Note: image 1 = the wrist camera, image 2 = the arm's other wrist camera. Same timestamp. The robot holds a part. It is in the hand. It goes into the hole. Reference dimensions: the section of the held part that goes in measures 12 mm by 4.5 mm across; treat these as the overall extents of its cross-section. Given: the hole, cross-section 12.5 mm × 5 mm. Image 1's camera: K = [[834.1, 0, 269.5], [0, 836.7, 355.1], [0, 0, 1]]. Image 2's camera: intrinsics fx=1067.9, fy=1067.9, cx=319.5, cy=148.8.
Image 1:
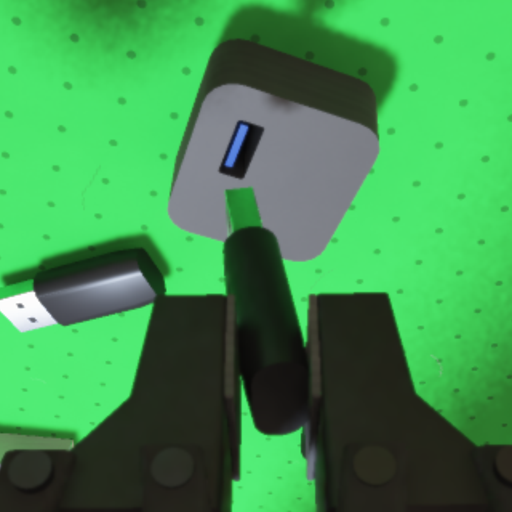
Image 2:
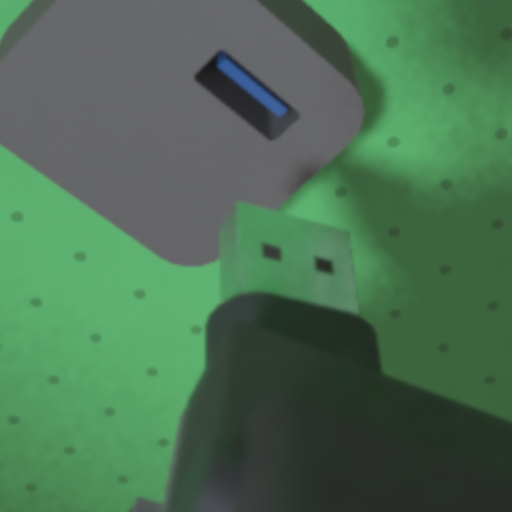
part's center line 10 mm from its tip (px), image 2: (290, 310)
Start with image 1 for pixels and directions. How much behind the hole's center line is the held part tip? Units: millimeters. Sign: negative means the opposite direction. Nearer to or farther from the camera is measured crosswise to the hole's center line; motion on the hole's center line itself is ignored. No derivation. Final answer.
-4.2
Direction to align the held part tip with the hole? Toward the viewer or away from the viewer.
away
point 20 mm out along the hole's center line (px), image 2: (250, 191)
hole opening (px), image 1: (240, 150)
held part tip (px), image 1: (240, 219)
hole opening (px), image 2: (247, 96)
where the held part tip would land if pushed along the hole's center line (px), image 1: (247, 132)
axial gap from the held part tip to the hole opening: 22.6 mm
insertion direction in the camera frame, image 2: [-0.07, -0.50, 0.86]
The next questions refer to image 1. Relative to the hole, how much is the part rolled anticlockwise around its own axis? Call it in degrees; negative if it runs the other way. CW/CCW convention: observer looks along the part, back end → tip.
20
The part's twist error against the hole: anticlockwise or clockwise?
The twist error is anticlockwise.
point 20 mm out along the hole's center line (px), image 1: (234, 226)
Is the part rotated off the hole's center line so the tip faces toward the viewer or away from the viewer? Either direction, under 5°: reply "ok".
away
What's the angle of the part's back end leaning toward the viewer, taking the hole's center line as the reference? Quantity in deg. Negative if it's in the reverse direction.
7
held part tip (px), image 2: (284, 229)
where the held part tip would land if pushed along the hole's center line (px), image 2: (275, 118)
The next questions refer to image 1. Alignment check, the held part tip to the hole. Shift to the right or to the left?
left
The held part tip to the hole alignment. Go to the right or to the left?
left
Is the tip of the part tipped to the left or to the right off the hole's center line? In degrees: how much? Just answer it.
left, 10°
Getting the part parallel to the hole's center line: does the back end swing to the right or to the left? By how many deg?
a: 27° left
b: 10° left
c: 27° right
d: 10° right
b
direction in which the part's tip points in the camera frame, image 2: [-0.08, -0.68, 0.73]
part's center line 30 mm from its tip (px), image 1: (269, 350)
